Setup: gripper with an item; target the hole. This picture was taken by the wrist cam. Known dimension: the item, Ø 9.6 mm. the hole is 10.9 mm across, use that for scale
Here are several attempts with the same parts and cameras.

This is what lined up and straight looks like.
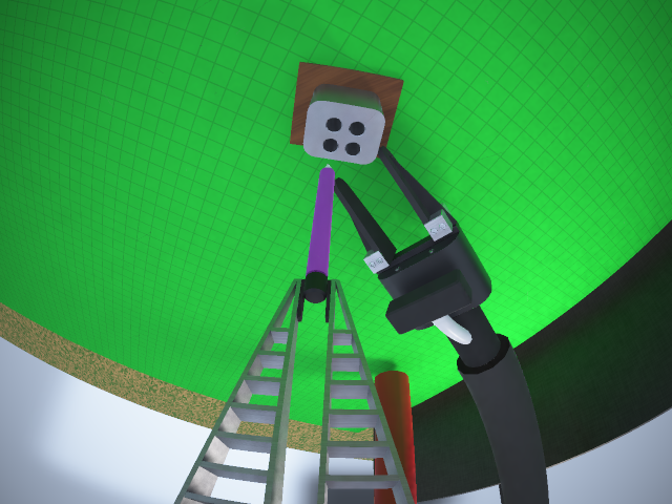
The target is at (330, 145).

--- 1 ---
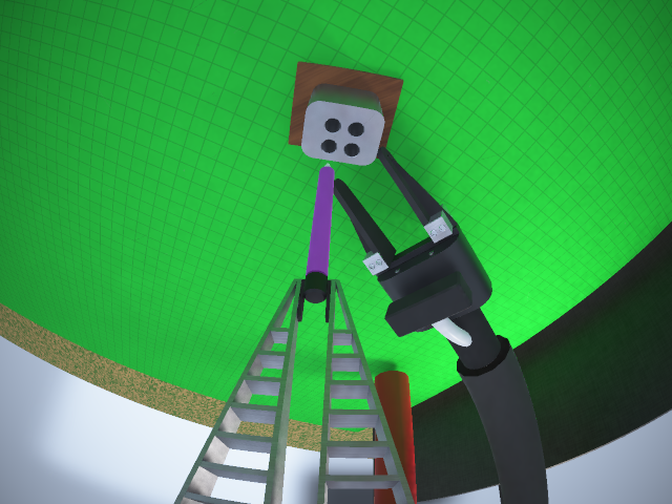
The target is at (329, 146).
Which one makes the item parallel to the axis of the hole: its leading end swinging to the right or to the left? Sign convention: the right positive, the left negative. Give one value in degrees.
0
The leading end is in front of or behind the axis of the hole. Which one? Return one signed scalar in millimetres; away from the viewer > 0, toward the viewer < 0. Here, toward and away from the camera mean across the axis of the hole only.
-0.1
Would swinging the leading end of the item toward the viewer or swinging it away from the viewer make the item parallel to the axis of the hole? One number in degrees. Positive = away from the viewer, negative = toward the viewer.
0
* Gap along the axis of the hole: 25.3 mm

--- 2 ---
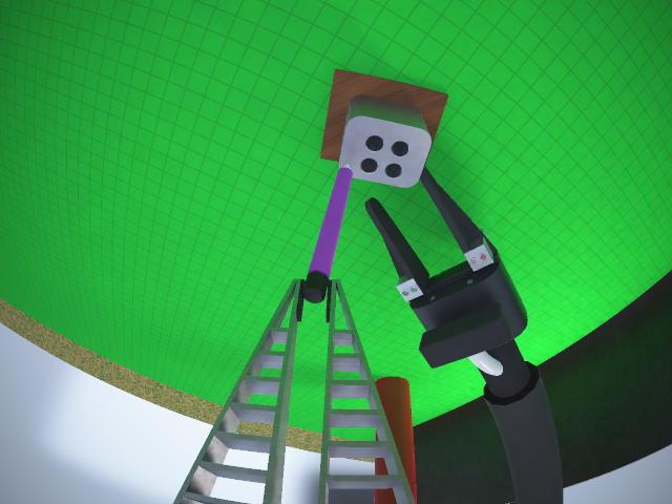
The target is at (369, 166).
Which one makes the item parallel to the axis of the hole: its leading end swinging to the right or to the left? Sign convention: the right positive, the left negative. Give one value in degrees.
-5
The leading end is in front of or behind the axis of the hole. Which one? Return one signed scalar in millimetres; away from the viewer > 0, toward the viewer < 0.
-0.6
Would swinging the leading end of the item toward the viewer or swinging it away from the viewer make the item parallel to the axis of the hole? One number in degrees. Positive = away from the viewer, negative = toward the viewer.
0
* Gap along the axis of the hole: 0.2 mm

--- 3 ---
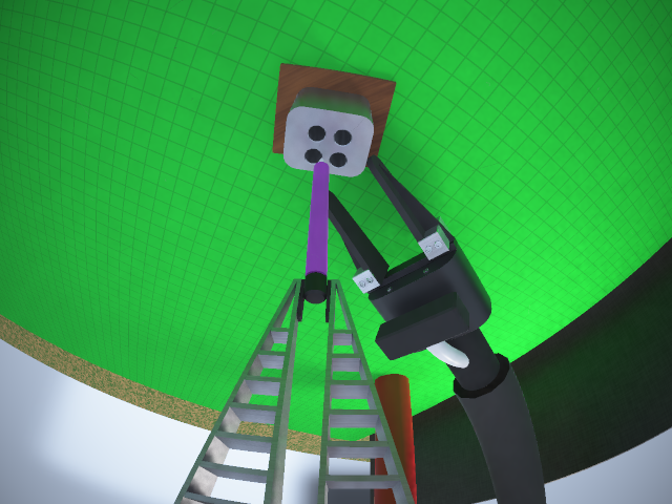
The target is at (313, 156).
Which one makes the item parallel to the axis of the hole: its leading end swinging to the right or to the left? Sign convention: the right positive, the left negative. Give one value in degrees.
3
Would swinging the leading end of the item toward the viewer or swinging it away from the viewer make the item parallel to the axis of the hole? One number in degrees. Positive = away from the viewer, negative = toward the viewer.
2
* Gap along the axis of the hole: 2.0 mm

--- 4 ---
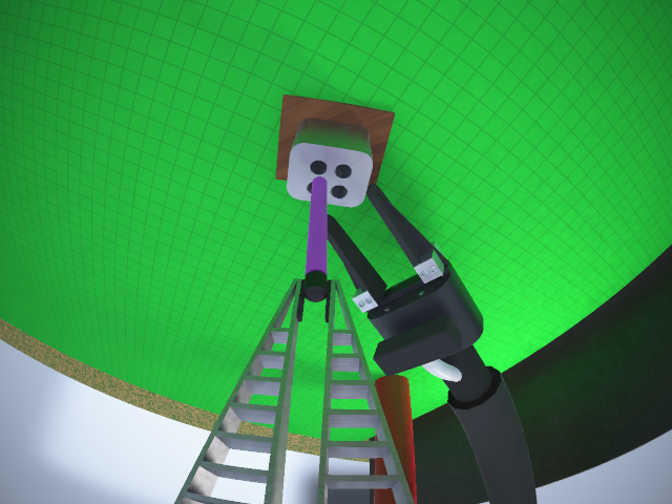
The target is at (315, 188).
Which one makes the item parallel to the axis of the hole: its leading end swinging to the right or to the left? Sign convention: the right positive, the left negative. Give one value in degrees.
2
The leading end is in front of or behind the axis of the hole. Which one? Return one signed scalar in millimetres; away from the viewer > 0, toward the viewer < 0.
-11.8
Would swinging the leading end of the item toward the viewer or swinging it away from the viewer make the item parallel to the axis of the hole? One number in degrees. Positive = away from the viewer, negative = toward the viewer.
-5
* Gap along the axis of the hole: 0.2 mm

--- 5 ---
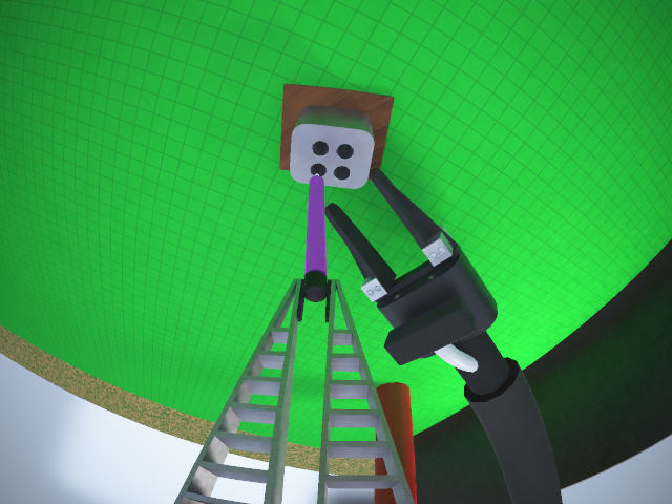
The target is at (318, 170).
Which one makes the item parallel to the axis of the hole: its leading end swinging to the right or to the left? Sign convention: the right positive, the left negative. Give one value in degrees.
4
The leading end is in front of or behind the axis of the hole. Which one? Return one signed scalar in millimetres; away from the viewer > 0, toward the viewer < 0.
-1.9
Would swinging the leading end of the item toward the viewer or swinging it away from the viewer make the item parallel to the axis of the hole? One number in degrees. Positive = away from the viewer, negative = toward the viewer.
-2
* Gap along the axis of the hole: 8.2 mm

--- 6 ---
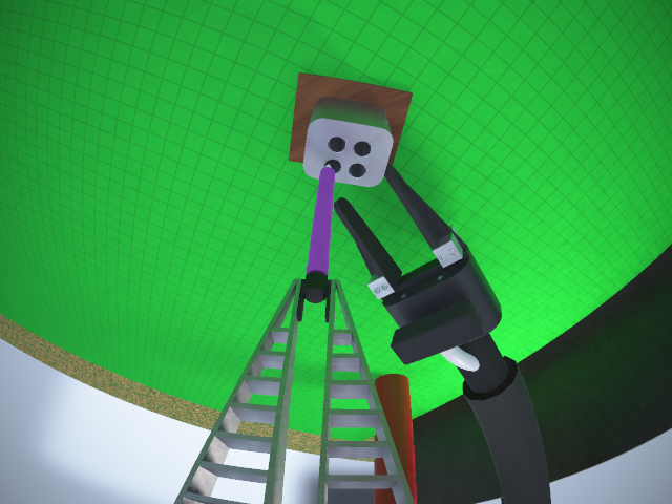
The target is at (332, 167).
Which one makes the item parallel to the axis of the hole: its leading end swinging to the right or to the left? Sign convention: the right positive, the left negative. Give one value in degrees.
0
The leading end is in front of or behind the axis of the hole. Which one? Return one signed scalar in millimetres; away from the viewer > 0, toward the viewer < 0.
-2.8
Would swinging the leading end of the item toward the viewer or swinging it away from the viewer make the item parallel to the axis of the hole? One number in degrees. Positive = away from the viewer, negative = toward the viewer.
0
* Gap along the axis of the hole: 1.8 mm

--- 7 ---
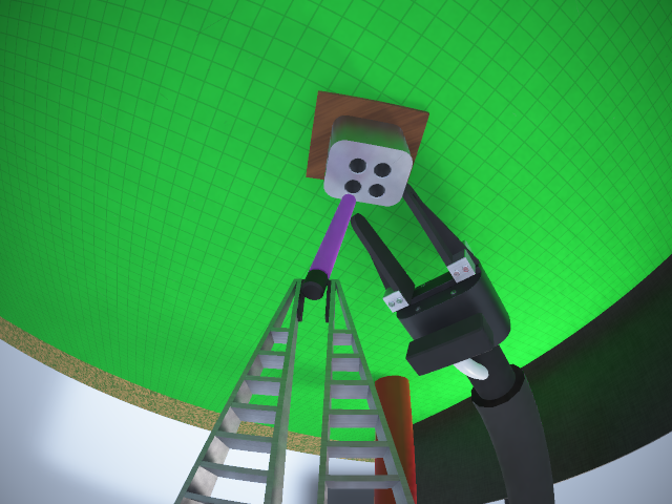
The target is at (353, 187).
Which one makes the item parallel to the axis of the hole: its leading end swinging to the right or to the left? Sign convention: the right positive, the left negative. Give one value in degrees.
-8
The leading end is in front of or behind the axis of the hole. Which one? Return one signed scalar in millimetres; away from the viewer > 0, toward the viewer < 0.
4.6
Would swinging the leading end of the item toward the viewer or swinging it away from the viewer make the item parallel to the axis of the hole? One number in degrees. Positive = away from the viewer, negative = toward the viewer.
-13
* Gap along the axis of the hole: 1.5 mm
